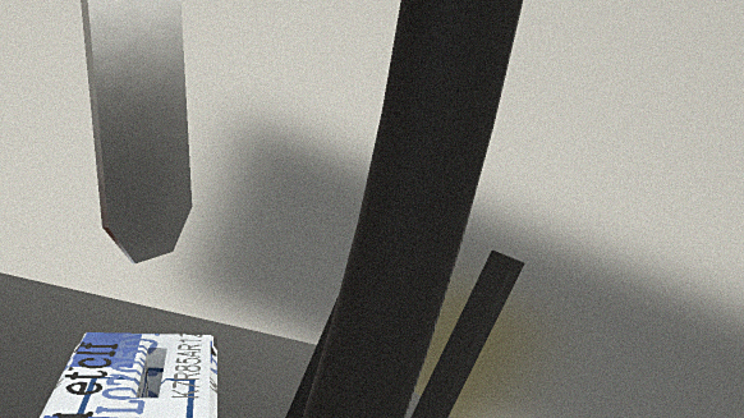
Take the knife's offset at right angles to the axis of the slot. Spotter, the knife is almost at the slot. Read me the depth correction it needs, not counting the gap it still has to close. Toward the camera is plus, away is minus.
+3 mm

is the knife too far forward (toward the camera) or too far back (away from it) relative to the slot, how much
too far back, 3 mm

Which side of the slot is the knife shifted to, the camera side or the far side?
The far side, 3 mm.

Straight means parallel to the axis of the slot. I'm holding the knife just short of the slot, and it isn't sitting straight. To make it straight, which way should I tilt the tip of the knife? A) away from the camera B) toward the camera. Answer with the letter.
A

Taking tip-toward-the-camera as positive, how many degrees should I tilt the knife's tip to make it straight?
-2 degrees

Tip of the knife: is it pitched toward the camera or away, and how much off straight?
Toward, 2°

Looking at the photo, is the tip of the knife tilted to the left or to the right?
To the right.

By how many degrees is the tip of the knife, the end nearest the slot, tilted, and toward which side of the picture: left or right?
4° to the right

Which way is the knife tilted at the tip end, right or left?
Right
